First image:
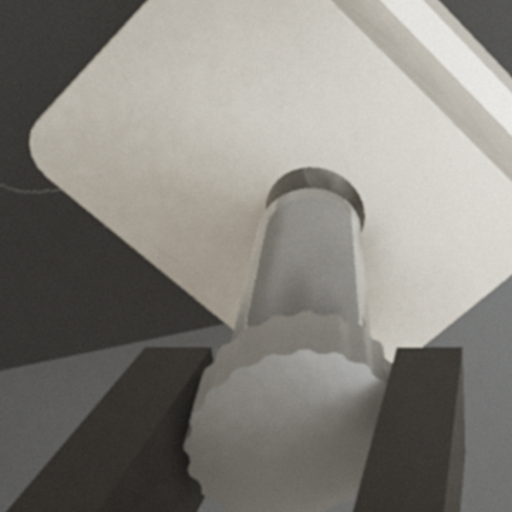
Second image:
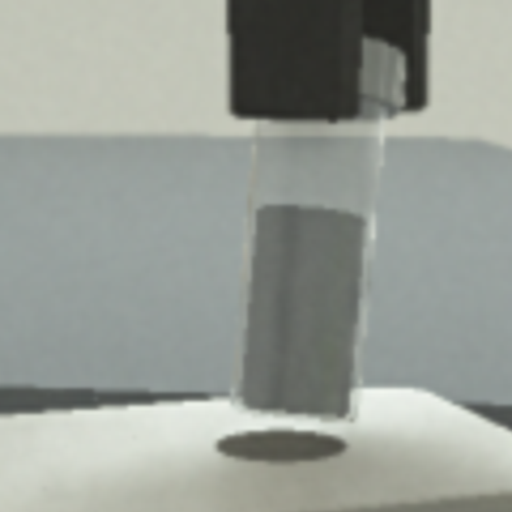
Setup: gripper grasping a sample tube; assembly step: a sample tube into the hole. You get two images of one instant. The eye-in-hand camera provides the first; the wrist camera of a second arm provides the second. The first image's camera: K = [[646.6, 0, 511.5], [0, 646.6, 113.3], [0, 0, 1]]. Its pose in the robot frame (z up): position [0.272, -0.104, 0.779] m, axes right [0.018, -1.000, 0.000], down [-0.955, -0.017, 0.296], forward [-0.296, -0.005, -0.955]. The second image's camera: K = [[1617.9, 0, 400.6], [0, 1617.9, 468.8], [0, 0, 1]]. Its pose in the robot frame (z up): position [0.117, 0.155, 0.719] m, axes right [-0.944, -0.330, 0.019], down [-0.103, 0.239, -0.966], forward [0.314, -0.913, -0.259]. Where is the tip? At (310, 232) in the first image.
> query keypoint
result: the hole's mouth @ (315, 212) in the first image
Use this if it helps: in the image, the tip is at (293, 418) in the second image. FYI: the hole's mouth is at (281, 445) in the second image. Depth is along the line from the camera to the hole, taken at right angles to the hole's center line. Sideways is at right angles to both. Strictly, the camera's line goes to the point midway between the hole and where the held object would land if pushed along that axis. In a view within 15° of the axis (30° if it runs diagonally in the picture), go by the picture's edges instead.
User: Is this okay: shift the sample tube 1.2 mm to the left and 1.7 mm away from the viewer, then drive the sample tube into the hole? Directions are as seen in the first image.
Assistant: Not yet. That move goes the wrong way. Swing the sample tube's back end 12° to the left and 9° away from the viewer, pivoting on its tip. Shift the sample tube 1.2 mm to the left and 1.7 mm toward the viewer. Then push it straight in.

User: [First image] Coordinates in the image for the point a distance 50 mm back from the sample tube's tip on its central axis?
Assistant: (298, 405)

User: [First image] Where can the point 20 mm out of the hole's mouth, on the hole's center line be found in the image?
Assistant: (282, 263)

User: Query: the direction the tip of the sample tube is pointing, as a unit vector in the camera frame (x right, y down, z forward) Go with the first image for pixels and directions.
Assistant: [-0.26, -0.27, 0.93]

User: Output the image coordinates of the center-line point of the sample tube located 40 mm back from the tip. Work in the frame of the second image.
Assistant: (317, 154)

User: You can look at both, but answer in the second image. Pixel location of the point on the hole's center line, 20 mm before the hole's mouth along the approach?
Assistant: (281, 315)

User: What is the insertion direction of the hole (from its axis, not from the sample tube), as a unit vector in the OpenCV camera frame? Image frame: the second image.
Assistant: [-0.02, 0.97, 0.26]

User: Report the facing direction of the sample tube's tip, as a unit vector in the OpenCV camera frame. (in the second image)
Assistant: [-0.09, 1.00, 0.01]

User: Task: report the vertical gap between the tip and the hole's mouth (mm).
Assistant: 4.4 mm

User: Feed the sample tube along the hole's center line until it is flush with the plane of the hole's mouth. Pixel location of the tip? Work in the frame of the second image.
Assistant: (293, 446)

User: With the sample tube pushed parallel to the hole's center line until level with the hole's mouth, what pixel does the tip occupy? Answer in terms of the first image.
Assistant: (316, 221)

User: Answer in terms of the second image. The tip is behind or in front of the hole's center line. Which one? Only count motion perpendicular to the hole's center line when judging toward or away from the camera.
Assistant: In front

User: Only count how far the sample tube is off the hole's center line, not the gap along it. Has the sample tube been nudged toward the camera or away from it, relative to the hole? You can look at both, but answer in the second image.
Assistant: Toward it
